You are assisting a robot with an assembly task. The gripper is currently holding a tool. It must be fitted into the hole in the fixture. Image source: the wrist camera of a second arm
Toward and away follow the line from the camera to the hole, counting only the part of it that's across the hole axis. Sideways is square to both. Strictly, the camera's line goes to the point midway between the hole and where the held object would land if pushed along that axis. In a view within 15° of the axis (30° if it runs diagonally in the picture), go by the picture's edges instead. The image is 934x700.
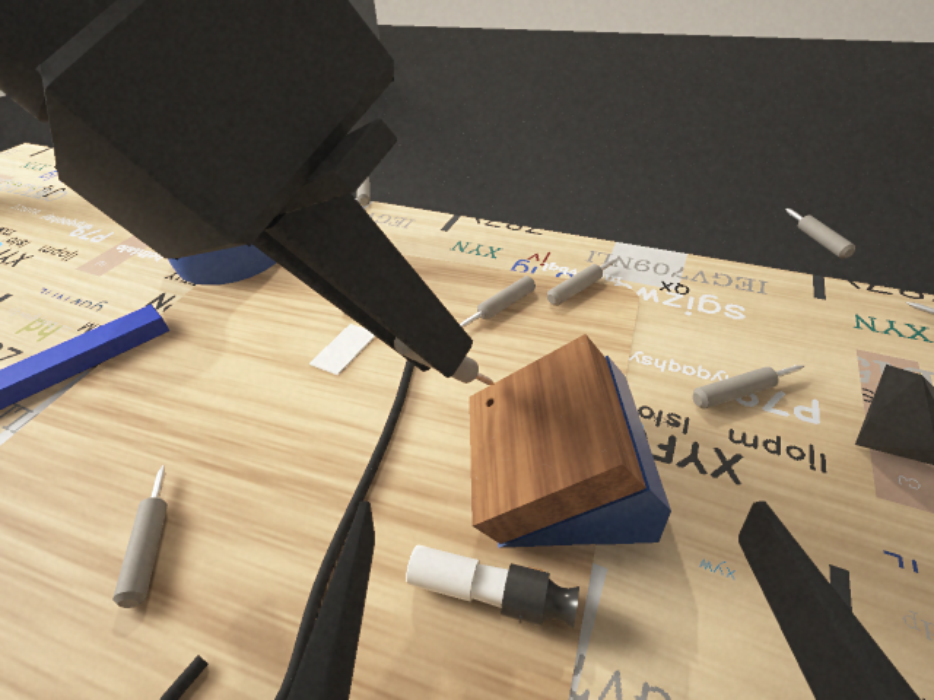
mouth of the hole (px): (489, 402)
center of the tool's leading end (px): (494, 384)
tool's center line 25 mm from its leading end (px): (463, 368)
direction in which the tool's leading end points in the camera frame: [0.56, 0.31, 0.77]
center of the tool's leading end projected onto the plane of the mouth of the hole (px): (498, 387)
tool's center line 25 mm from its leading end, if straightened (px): (459, 352)
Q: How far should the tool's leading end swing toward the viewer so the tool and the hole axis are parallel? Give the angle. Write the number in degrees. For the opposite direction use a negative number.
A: 18
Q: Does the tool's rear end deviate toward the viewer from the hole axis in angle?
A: yes
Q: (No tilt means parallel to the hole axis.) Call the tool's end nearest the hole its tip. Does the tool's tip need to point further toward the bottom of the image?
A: Yes
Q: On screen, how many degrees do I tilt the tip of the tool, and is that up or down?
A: 10°, down
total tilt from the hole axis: 21 deg
